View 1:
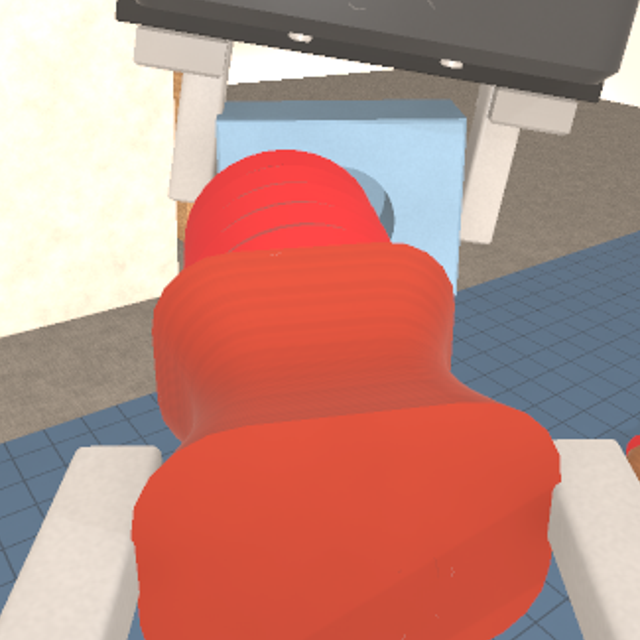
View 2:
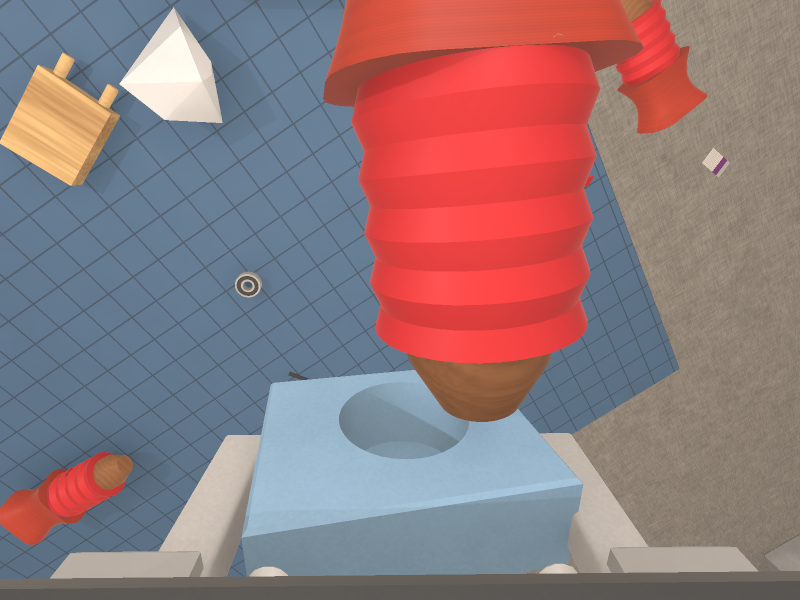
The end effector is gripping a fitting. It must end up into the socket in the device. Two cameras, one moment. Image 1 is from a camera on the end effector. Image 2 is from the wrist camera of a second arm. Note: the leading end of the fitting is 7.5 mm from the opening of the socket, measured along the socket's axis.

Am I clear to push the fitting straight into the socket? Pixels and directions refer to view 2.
Not yet. Swing the fitting's rear end 6 deg right, pivoting on its tip. Move the fitting 16.3 mm left and 2.8 mm away from the camera. Then push it straight in.
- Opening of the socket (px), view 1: (334, 223)
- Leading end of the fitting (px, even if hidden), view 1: (274, 206)
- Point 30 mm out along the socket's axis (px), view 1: (344, 279)
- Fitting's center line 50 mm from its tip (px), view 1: (300, 317)
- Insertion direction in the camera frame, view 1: [-0.09, -0.32, 0.94]
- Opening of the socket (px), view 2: (403, 414)
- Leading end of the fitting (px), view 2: (478, 398)
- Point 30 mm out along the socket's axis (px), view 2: (405, 290)
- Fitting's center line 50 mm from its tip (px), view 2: (469, 149)
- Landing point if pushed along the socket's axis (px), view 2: (476, 428)
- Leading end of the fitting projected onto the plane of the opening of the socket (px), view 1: (274, 194)
